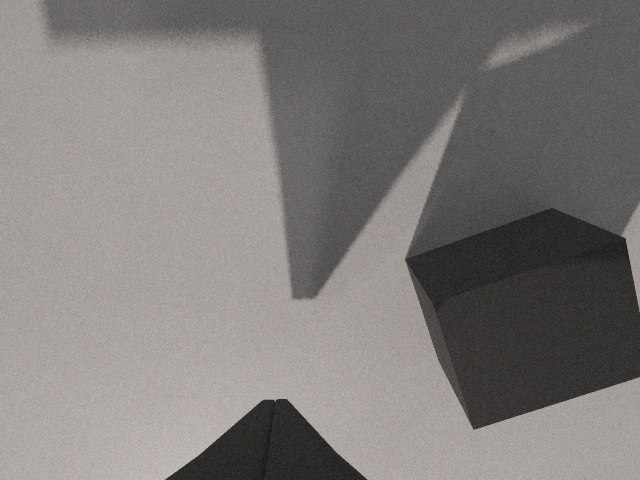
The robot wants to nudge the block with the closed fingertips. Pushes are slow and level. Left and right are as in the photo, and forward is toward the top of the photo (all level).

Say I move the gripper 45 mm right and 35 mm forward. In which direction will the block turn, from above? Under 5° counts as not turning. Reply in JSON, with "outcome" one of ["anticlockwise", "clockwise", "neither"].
{"outcome": "clockwise"}
